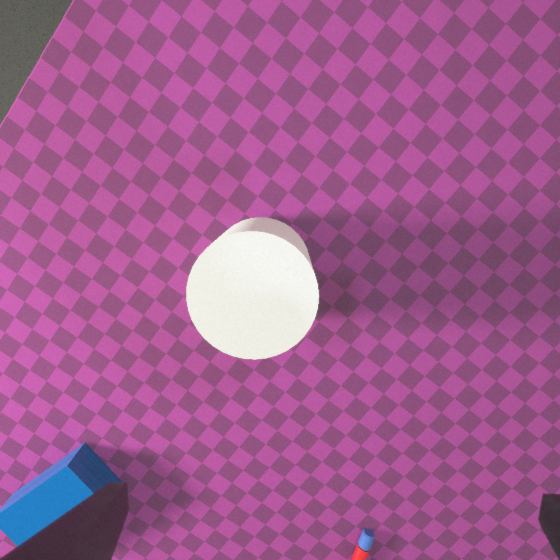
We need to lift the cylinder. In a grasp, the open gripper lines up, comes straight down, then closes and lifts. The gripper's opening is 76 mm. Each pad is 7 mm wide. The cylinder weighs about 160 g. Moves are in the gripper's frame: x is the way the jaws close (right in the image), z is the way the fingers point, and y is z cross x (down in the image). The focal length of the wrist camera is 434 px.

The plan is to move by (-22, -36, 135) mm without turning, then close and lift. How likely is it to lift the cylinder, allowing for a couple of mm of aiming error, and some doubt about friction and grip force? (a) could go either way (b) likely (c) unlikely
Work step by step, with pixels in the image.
Open fingertips: (179, 223) and (341, 226)
Their height above the table: 45 mm
Way in: clear.
The fingers overlap it by 22 mm from their tips.
They meet a corner or a slope.
That's too steep for friction to hold.
Answer: c
